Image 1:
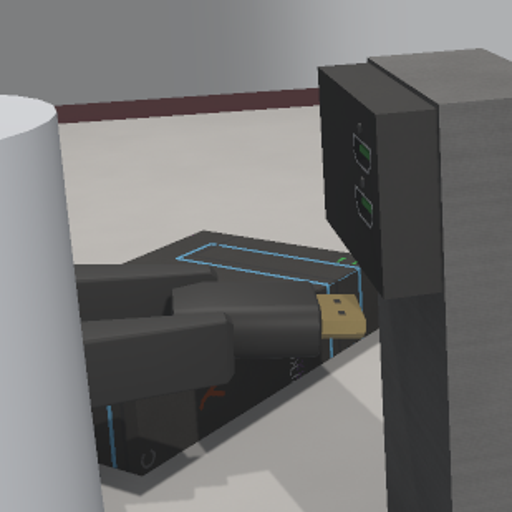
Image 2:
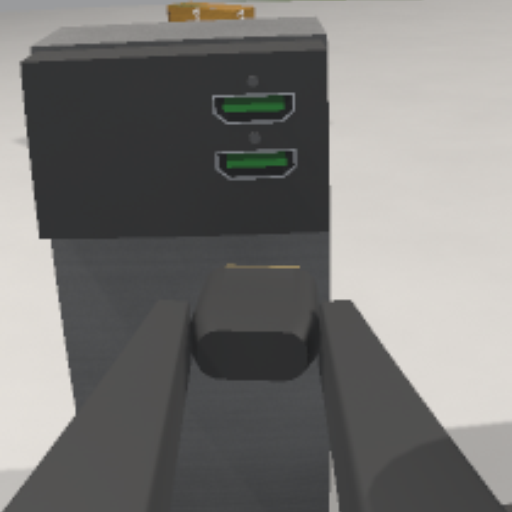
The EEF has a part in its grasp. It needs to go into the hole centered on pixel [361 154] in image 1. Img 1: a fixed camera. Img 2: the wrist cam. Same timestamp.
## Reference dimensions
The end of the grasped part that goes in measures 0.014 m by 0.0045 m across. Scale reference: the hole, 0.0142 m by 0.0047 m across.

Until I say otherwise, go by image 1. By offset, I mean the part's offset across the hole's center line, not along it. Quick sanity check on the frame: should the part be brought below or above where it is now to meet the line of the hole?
Above

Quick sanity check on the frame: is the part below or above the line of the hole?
Below

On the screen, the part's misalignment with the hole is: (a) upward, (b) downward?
(b) downward

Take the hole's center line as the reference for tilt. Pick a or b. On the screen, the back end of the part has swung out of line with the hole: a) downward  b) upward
b

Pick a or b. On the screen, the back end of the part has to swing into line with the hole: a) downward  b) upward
a

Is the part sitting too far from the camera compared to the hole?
Yes

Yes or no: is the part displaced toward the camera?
No
